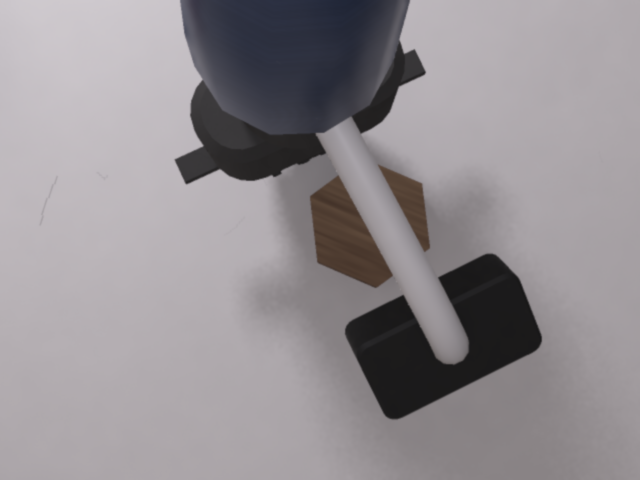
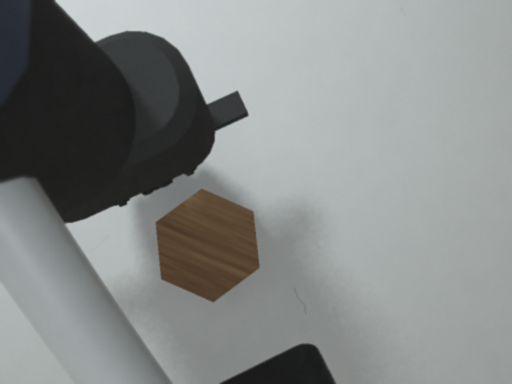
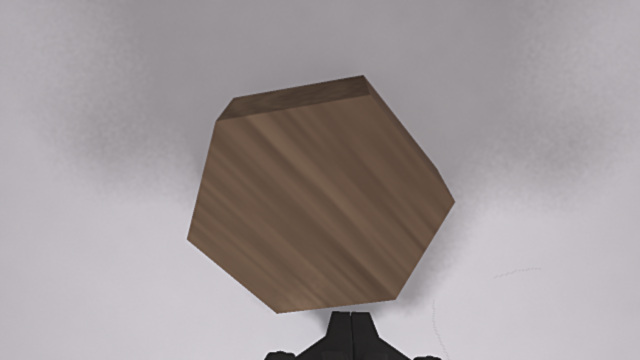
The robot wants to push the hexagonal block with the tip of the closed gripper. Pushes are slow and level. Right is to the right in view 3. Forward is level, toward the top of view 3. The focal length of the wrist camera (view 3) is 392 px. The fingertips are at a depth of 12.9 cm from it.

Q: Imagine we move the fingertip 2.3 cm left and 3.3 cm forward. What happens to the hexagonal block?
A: It slides, and turns clockwise by about 15° (seen from above).
